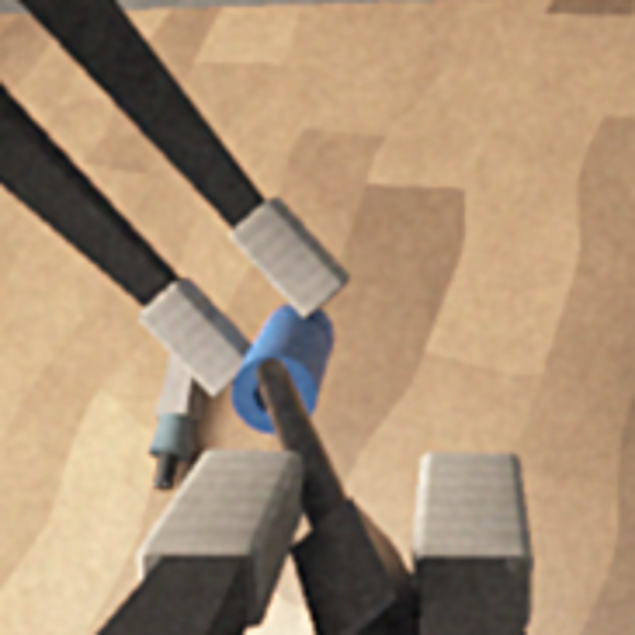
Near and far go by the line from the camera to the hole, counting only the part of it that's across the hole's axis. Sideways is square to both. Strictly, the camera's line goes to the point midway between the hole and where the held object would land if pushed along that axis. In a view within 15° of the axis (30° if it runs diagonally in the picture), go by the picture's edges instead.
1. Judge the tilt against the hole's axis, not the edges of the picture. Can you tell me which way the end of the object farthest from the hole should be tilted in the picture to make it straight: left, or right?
Left
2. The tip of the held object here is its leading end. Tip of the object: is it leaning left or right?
Left.
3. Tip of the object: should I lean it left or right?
Right.
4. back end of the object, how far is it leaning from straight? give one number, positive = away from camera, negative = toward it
-7.1°
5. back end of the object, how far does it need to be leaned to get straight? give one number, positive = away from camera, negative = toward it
+7.1°
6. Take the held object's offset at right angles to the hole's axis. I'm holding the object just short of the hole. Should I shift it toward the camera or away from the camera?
I should shift it away from the camera.
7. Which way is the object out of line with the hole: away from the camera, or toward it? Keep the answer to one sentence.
It is out of line toward the camera.
